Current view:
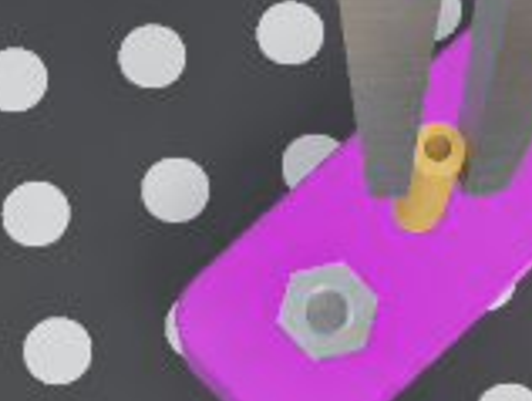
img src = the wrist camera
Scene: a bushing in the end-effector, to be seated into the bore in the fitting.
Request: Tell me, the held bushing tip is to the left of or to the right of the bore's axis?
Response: right
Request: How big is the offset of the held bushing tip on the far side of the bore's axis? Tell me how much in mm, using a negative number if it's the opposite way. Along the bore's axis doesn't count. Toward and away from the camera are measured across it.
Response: 8.4
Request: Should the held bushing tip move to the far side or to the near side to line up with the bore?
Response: near side
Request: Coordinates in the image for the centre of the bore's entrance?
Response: (327, 310)
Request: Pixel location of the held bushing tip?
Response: (416, 207)
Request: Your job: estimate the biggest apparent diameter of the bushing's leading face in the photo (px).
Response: 50
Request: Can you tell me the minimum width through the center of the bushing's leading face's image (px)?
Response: 48
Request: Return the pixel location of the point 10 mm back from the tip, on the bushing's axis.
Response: (427, 178)
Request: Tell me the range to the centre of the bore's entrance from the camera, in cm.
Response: 19.0 cm
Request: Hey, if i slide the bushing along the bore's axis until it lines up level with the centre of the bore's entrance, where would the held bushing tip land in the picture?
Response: (390, 277)
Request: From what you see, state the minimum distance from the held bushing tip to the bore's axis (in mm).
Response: 11.7
